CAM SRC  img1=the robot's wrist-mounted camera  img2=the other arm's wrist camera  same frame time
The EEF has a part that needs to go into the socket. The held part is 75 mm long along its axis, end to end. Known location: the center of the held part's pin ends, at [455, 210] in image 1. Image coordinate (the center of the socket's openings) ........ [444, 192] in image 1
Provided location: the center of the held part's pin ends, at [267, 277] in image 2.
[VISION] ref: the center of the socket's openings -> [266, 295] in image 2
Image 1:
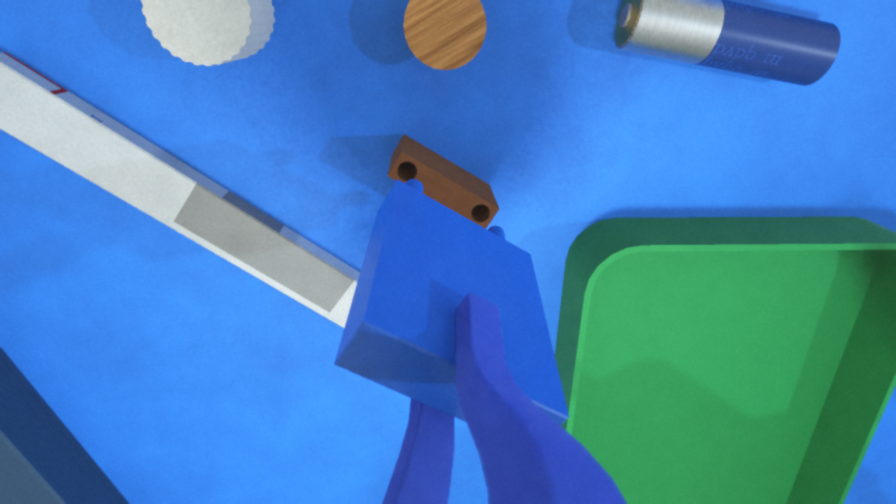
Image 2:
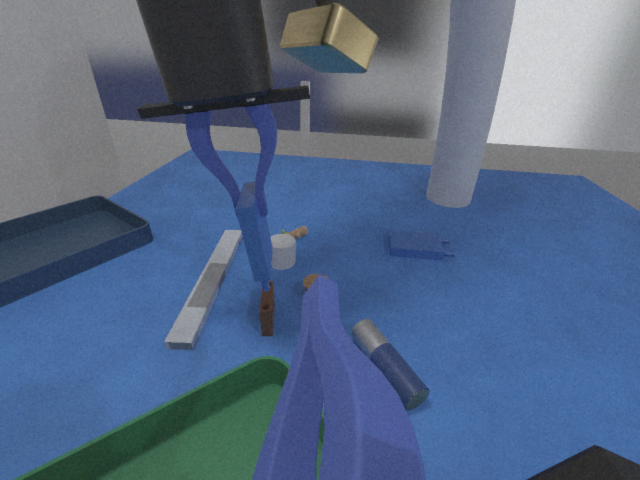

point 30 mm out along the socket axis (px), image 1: [449, 224]
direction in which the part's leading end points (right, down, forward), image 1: [0.00, -0.51, 0.86]
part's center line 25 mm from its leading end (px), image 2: [261, 252]
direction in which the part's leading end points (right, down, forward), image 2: [0.10, 0.84, 0.53]
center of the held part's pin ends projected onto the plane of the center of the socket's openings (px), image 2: [269, 296]
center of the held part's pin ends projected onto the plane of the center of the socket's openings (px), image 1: [451, 190]
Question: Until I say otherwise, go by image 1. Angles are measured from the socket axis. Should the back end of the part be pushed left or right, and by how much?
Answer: Right, 4.5°
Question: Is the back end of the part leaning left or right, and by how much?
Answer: Left, 4.5°
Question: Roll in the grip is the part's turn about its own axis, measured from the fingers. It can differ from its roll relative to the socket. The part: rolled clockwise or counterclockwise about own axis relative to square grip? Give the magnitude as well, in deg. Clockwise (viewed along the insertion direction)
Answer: 0.0 degrees
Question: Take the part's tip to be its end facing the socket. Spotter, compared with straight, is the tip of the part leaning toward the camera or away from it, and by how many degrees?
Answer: Toward the camera, 5.9°
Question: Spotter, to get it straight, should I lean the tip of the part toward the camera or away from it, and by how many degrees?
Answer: Away from the camera, 5.9°
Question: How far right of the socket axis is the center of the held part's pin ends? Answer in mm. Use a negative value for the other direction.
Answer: 2
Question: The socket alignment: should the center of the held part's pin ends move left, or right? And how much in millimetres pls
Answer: 2 mm left
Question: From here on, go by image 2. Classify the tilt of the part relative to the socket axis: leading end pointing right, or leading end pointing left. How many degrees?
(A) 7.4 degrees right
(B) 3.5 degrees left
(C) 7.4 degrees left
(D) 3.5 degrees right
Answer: A
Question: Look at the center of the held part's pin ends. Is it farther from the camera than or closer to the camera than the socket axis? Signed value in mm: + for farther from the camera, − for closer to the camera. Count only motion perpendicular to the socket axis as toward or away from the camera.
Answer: -2
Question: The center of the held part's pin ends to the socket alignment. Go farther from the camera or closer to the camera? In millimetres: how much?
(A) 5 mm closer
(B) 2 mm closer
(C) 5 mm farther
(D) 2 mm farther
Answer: D
